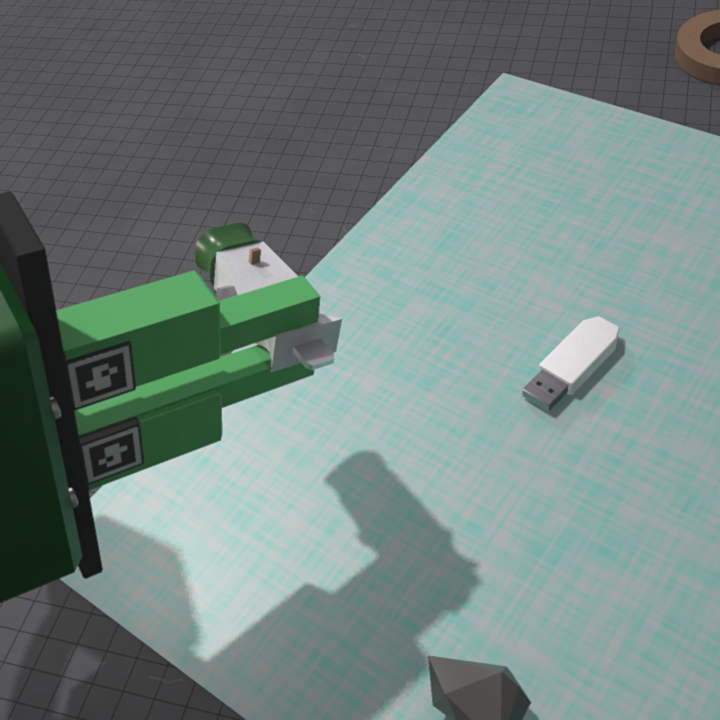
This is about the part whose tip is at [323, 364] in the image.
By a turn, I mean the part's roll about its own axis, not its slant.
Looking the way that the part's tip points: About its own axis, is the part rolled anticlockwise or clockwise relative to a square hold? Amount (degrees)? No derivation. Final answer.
anticlockwise, 5°
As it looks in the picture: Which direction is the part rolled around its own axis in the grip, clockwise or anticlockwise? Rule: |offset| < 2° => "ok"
clockwise
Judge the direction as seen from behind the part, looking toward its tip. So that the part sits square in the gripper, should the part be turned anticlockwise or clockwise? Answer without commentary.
clockwise
